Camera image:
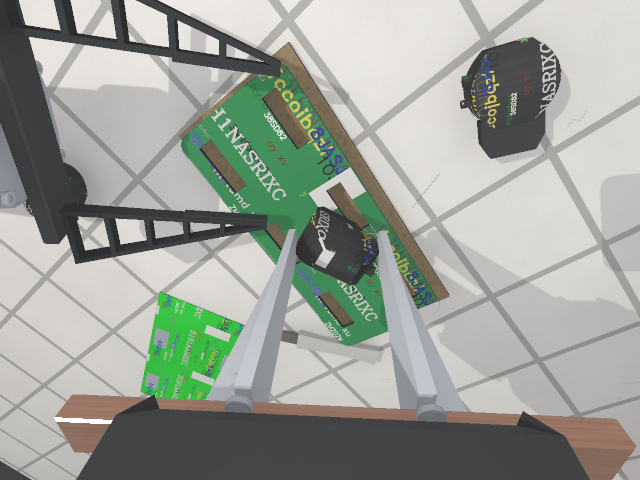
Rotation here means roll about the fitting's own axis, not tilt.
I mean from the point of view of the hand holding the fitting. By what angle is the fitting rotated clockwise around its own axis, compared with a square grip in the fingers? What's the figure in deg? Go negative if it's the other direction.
28
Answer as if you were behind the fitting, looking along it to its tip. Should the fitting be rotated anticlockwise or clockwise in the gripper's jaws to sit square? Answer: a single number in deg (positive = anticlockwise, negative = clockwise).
28
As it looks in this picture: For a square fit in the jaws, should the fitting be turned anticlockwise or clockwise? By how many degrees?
Anticlockwise, 28°
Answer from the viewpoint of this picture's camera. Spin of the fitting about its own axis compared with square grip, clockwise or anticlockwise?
Clockwise
